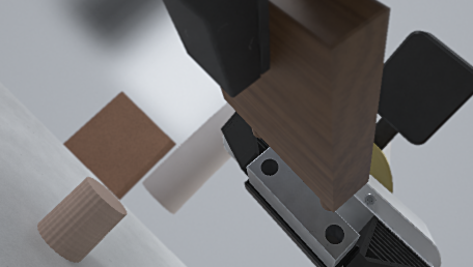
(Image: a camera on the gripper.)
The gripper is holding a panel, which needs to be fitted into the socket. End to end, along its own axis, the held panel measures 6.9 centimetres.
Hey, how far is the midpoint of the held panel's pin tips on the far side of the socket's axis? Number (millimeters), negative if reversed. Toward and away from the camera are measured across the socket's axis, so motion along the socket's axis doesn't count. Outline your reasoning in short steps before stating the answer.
Tip at (294, 164), socket at (300, 199)
Gap along the axis ≈ 22.4 mm
Pushed straight in, it lands at (292, 189)
Its miss has a component of 8.6 px farther from the camera
Scale that way ≈ 3.0 px/mm
Offset = 8.6 / 3.0 = 2.9 mm
So: 2.9
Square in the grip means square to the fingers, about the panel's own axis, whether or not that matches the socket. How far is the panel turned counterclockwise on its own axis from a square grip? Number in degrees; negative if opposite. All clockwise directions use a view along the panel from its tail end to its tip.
-3
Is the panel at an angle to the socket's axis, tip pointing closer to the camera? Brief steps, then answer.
If it were straight, the panel would be seen about 22° from end-on
It's seen about 28° from end-on
Its tail end leans 28 - 22 = 6° farther from the camera, so its tip points closer to the camera
So: yes
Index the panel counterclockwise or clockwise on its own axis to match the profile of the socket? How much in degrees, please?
counterclockwise, 3°
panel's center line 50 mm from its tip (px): (274, 42)
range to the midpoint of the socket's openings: 14.4 cm
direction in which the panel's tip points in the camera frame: [0.11, 0.64, 0.76]
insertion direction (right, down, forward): [0.02, 0.55, 0.83]
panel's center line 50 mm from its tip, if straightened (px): (298, 63)
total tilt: 8°
